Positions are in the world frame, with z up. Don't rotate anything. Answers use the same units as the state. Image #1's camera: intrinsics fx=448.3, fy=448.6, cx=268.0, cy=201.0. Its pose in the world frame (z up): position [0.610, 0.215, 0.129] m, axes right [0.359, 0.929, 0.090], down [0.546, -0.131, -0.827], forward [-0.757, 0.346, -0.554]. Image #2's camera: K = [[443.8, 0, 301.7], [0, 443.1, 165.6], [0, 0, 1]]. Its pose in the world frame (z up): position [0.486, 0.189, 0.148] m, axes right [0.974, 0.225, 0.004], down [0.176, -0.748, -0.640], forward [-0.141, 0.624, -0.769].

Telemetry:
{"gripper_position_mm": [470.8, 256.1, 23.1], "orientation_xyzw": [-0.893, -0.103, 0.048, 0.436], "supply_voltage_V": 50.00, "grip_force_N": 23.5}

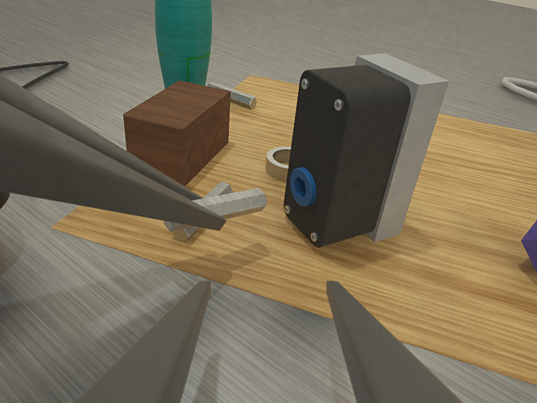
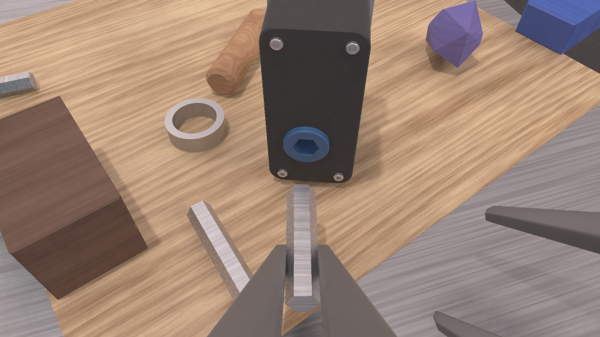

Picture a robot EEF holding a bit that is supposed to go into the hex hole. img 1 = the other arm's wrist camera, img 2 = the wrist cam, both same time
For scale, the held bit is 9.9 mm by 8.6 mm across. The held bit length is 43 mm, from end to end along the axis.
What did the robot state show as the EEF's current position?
[470.8, 256.1, 23.1]

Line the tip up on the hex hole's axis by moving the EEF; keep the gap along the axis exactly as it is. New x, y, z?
[470.8, 256.1, 24.5]

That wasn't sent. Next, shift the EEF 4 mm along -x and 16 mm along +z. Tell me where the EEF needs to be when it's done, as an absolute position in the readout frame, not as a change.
[466.8, 256.1, 39.1]
